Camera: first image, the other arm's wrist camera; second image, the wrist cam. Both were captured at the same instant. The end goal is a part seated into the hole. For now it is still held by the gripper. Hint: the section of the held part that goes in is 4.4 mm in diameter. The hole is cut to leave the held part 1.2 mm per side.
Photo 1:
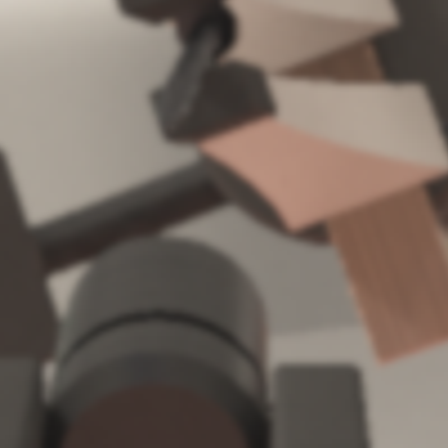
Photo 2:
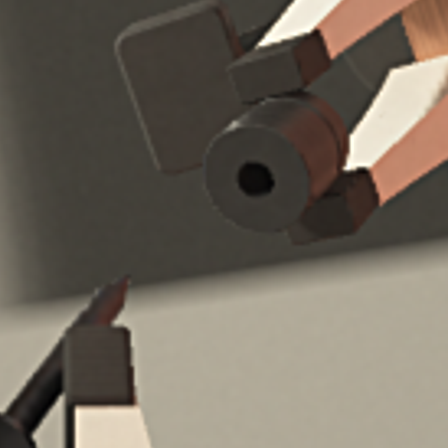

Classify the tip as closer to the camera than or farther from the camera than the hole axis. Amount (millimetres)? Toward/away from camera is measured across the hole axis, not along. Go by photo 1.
0.3 mm farther
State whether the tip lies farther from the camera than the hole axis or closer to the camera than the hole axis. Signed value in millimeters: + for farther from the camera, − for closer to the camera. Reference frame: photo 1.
0.3
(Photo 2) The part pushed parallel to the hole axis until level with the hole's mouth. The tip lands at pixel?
(251, 166)
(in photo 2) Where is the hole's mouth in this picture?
(255, 179)
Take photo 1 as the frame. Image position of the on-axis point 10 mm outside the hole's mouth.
(169, 276)
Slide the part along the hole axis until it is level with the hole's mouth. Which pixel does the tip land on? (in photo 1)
(141, 326)
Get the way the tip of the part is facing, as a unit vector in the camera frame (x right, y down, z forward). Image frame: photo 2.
[0.39, -0.36, 0.85]
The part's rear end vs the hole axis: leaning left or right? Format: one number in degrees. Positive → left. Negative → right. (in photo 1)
-7.2
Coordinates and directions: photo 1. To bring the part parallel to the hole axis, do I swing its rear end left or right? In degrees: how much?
7.2° left
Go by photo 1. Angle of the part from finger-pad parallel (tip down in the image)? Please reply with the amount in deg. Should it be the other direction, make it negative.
23.8
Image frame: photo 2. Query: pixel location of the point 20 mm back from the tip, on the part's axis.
(70, 353)
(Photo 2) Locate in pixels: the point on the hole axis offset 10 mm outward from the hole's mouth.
(233, 199)
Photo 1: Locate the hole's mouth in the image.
(165, 325)
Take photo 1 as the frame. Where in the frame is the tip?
(162, 128)
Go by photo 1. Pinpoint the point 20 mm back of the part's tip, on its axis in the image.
(186, 75)
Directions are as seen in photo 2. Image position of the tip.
(127, 276)
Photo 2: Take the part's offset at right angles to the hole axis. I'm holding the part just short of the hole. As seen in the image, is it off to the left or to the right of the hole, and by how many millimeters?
To the left, 0.8 mm
